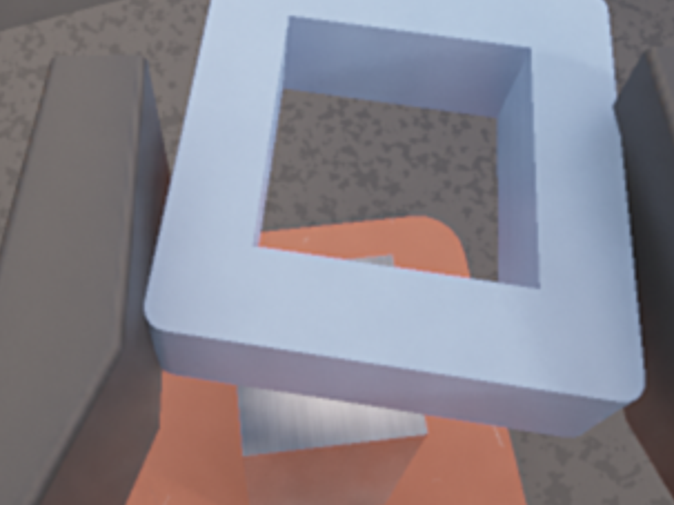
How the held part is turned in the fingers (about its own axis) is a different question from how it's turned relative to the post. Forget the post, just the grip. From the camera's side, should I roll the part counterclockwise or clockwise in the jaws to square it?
counterclockwise

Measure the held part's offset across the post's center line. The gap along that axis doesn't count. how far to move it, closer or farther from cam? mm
closer, 8.0 mm

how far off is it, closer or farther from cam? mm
farther, 8.0 mm

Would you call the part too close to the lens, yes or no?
No

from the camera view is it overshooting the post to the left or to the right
to the right

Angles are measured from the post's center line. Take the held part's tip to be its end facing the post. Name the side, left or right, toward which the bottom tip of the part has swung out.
left

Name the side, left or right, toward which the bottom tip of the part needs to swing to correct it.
right

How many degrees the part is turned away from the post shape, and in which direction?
14° clockwise

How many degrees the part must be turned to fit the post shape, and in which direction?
14° counterclockwise

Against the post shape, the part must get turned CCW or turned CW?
CCW
